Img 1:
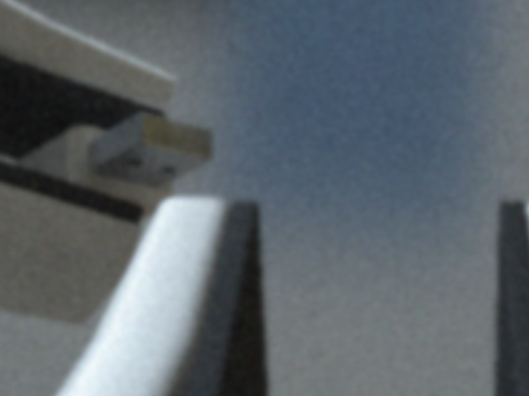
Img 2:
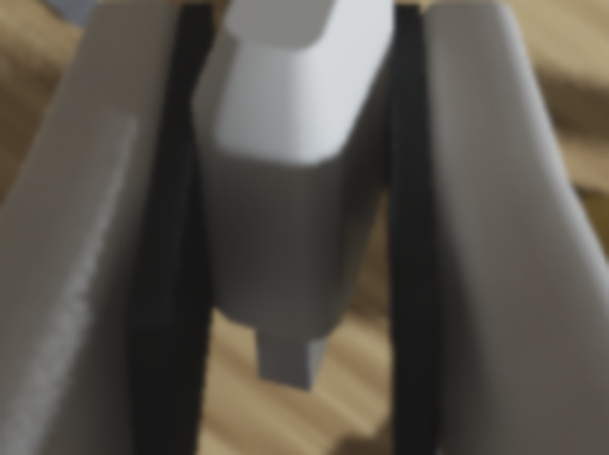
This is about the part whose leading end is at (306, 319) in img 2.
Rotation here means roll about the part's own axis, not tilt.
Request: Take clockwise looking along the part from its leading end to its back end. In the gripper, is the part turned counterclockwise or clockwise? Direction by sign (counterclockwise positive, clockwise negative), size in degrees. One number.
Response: 16
